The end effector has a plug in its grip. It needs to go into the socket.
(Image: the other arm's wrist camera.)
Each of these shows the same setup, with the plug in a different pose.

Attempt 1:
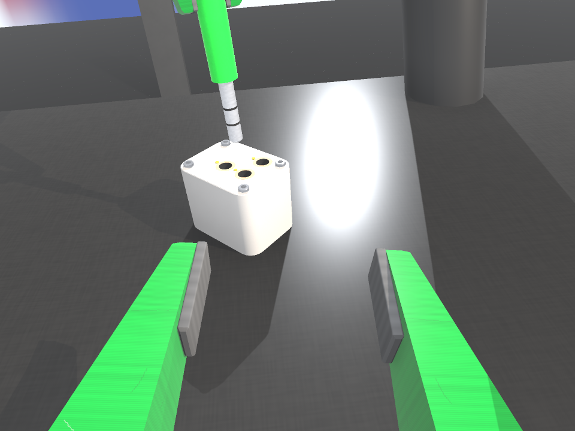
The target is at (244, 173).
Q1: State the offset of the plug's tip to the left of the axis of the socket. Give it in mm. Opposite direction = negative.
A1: 2
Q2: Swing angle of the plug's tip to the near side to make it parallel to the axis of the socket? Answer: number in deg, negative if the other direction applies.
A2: 1
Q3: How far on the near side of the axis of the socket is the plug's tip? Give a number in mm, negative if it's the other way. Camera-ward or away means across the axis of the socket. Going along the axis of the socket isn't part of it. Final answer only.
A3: 1

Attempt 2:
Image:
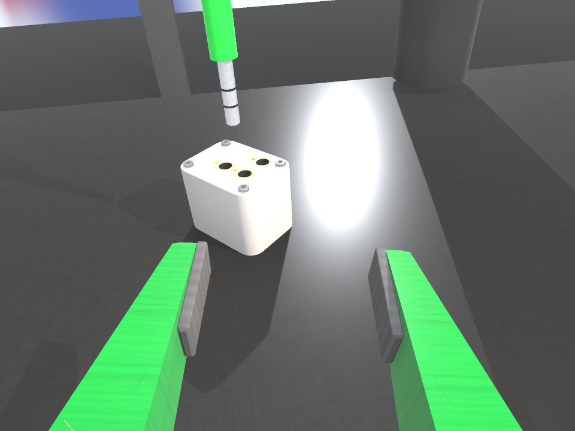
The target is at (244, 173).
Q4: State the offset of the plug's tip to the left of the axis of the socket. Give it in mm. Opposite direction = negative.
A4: 2
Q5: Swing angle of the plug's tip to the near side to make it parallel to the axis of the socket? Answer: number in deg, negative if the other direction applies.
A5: 0
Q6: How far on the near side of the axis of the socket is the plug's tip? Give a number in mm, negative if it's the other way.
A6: 1

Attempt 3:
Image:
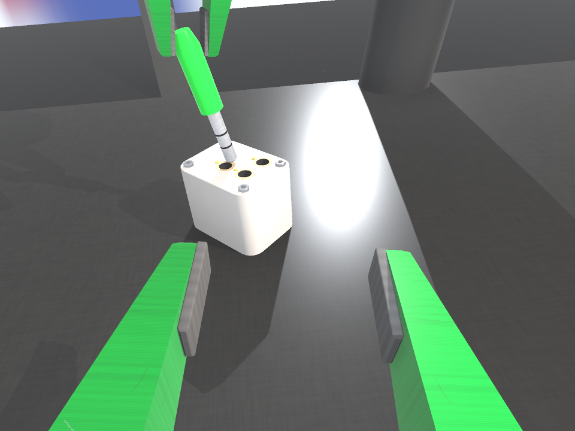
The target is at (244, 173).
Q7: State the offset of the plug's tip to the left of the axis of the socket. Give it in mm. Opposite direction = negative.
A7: 5
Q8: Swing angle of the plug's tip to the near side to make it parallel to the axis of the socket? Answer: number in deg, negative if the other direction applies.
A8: 2
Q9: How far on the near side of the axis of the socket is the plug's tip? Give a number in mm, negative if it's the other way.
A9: -15

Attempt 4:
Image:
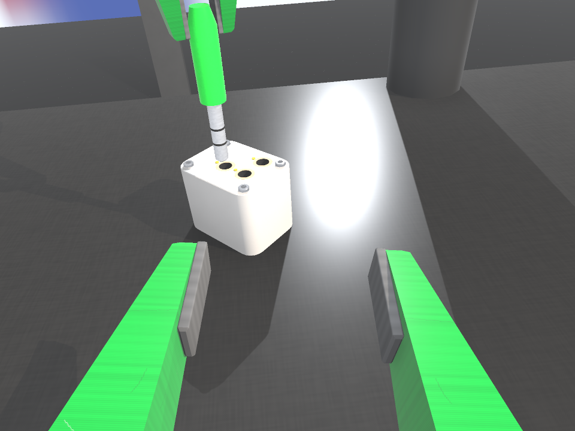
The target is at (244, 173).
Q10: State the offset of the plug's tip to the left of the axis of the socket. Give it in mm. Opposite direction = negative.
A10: 10
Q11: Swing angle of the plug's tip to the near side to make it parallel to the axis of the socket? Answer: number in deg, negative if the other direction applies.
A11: 3
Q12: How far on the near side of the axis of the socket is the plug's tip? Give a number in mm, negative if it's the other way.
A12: 3
